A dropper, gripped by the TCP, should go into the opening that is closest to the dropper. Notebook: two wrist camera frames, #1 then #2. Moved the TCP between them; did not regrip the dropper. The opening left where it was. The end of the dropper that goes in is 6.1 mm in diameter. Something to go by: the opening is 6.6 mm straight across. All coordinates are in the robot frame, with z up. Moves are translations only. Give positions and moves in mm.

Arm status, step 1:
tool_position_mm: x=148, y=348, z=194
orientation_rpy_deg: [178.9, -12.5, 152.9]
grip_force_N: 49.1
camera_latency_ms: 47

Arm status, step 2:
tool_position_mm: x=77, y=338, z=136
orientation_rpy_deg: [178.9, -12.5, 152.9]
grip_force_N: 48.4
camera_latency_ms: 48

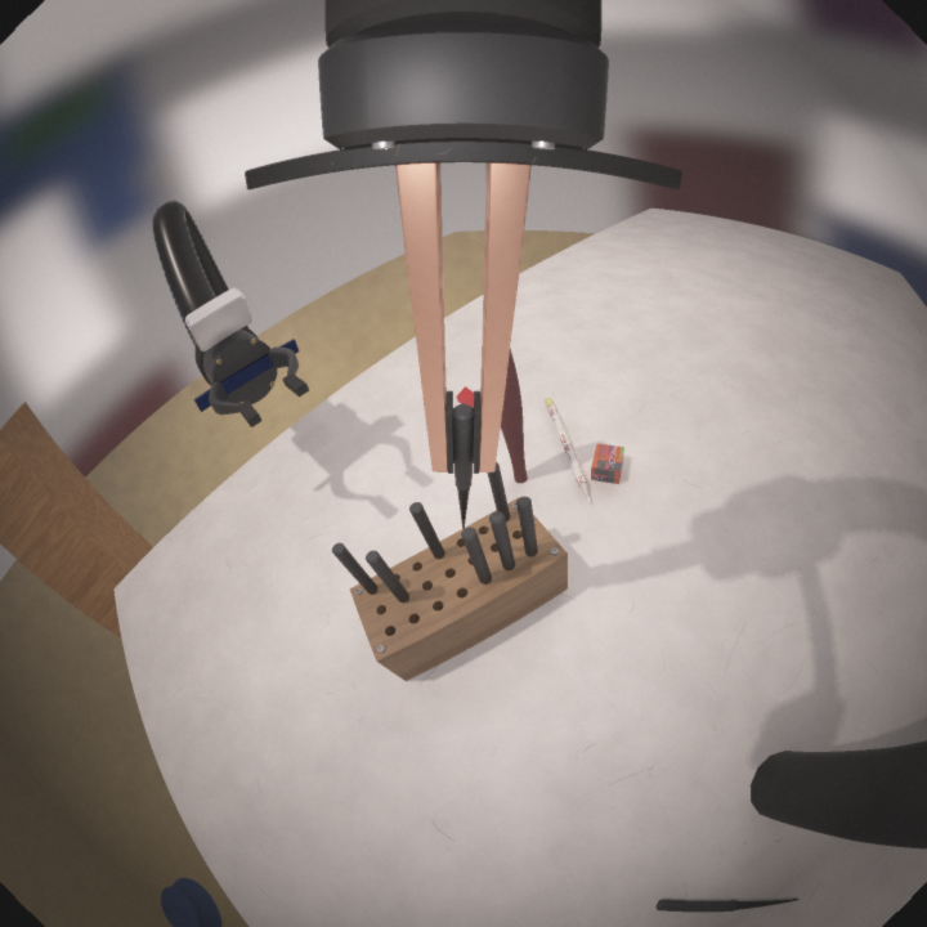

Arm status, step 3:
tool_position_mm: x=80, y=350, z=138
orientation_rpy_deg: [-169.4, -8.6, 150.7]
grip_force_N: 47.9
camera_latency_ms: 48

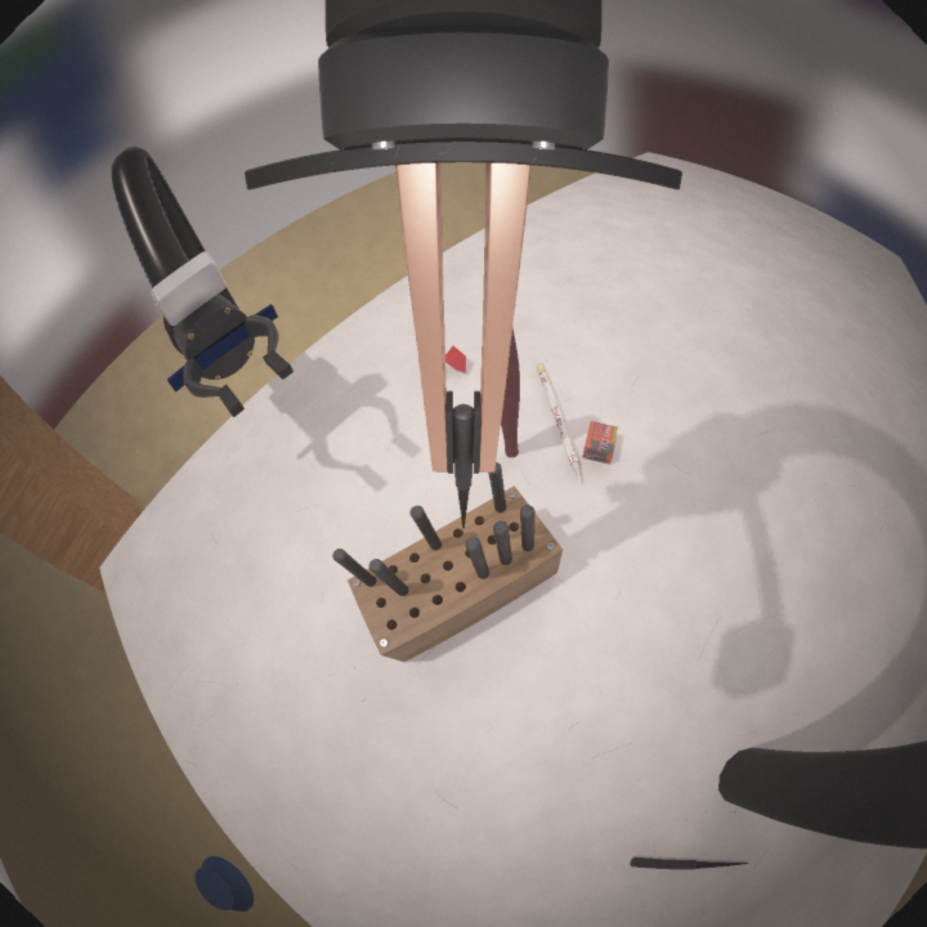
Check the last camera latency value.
48 ms
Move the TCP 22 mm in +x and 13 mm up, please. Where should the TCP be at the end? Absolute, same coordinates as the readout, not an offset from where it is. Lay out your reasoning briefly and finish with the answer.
Now at x=80, y=350, z=138
Move by x=22, y=0, z=13
x: 80 + 22 = 102
y: 350 + 0 = 350
z: 138 + 13 = 151
Answer: x=102, y=350, z=151
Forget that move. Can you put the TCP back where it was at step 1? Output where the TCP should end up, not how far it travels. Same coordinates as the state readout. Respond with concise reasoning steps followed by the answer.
Now at x=80, y=350, z=138
Move by x=68, y=-2, z=56
x: 80 + 68 = 148
y: 350 - 2 = 348
z: 138 + 56 = 194
Answer: x=148, y=348, z=194
